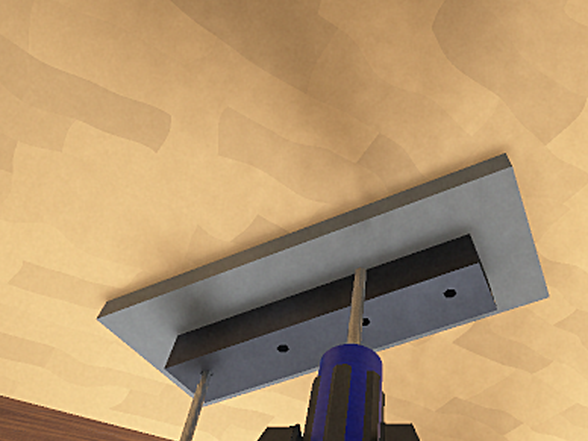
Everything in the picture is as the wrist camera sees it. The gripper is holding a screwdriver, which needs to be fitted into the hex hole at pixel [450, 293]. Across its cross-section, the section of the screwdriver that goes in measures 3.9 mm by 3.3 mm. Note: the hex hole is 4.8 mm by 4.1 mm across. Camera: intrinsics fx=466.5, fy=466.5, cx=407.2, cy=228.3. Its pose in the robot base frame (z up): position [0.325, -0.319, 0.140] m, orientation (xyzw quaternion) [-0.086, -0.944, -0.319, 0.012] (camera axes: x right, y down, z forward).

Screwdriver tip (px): (360, 271)
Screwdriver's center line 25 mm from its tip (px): (355, 326)
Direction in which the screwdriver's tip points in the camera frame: [-0.02, -0.54, 0.84]
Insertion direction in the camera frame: [-0.08, -0.60, 0.80]

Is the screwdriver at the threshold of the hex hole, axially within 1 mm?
Yes
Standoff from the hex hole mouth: 0.0003 m
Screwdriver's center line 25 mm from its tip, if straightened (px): (360, 330)
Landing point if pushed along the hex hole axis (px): (360, 270)

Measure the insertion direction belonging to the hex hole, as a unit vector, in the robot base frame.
[0.00, 0.00, -1.00]

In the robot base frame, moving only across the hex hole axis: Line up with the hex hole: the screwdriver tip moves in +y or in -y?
+y

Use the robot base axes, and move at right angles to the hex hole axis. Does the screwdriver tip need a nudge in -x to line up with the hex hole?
Yes

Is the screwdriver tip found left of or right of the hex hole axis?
Left

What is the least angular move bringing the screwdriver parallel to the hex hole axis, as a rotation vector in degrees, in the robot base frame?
[-5, -3, 0]

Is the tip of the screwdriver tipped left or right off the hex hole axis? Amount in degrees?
2.9° right

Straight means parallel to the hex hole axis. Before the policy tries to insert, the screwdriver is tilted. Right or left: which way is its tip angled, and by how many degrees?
Right, 2.9 degrees

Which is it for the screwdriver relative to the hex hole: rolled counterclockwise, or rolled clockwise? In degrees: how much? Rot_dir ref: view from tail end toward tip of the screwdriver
Can't tell exactly from this view: somewhere between 52.0° clockwise and 6.0° clockwise. I'd look again from closer, or from another side.

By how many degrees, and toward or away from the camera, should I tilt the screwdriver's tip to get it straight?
4.4 degrees, toward the camera.

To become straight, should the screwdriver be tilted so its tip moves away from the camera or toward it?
It should be tilted so its tip moves toward the camera.

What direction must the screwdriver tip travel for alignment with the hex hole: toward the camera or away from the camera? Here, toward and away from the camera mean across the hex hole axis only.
Away

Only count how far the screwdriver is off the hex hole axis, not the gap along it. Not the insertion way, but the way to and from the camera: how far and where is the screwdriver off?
15.2 mm too close to the camera
